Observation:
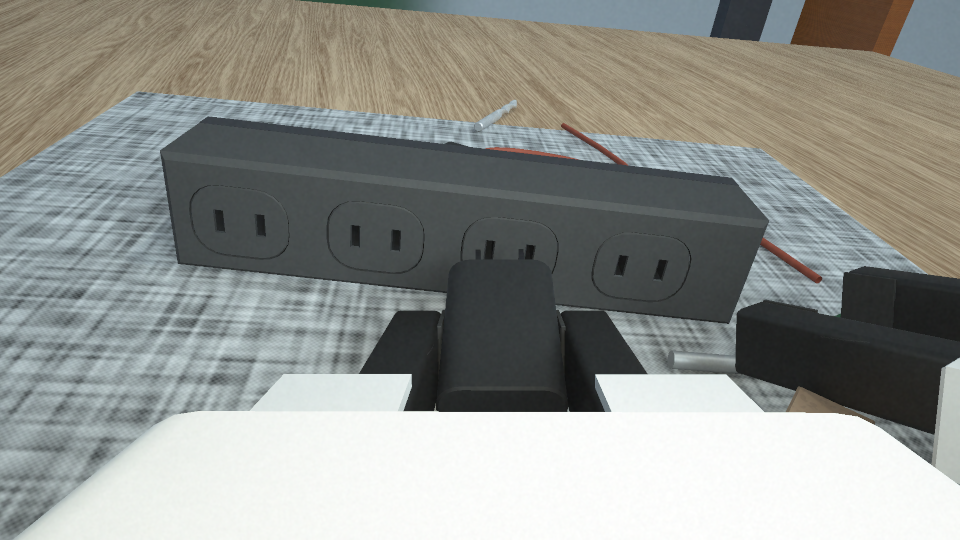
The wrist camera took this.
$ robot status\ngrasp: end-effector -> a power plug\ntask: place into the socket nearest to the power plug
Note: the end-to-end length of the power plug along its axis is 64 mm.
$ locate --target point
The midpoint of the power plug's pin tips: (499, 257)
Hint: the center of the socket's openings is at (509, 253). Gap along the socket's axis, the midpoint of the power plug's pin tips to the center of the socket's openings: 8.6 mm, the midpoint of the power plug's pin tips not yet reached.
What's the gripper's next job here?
Swing the power plug's rear end 6 degrees toward the viewer, pivoting on its tip. Roll it 7 degrees clockwise, as seen from its rear end. Shift the power plug 3.0 mm to the right and 3.6 mm away from the viewer. Then push it straight in.

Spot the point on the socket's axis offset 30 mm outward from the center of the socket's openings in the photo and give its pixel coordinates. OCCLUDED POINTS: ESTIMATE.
(510, 306)

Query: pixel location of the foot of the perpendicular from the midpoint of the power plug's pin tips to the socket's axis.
(509, 267)

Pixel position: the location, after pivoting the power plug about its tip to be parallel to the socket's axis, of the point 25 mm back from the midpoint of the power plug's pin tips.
(499, 302)

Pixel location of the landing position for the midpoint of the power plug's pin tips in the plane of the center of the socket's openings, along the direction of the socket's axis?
(499, 243)

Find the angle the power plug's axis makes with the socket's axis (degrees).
6
